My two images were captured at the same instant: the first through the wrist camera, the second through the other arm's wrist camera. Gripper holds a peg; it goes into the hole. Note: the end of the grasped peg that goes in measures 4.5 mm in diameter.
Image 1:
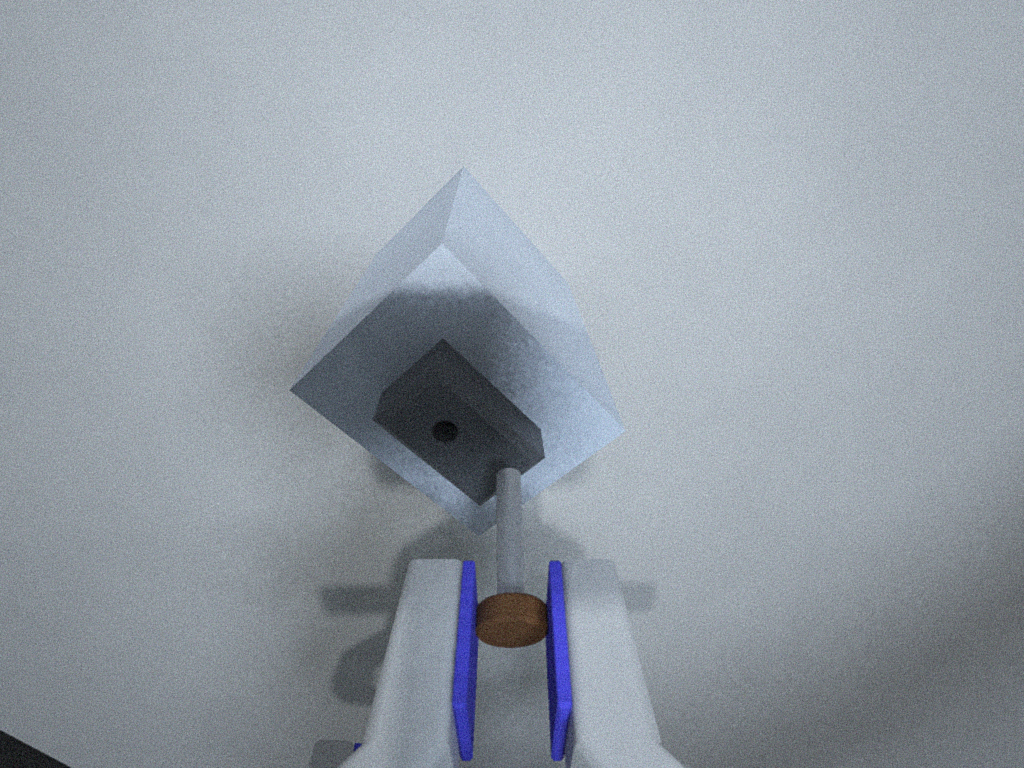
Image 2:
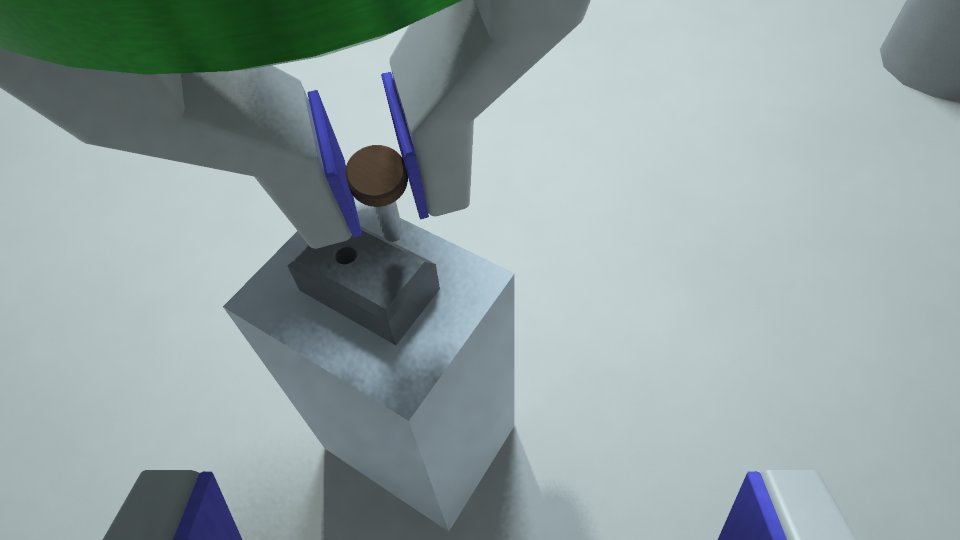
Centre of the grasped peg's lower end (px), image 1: (508, 475)
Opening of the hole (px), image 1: (445, 433)
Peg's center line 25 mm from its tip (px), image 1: (511, 611)
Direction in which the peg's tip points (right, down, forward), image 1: [-0.02, -0.70, 0.71]
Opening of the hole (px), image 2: (345, 254)
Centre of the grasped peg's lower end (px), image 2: (393, 232)
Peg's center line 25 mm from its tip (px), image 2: (378, 179)
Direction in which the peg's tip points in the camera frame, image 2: [-0.02, 0.33, 0.94]
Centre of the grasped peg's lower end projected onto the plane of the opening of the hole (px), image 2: (399, 254)
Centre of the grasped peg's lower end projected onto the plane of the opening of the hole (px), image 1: (507, 448)

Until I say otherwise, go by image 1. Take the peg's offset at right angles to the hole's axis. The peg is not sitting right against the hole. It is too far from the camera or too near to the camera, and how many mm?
Too far from the camera, by 3.2 mm.

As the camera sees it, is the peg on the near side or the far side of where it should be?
the far side

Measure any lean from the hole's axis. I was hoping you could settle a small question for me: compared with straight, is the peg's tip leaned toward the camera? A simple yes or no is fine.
Yes

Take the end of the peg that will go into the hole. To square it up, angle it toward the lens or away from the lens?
Away from the lens

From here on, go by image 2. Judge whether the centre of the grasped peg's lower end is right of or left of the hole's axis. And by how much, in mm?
Right, 11.7 mm
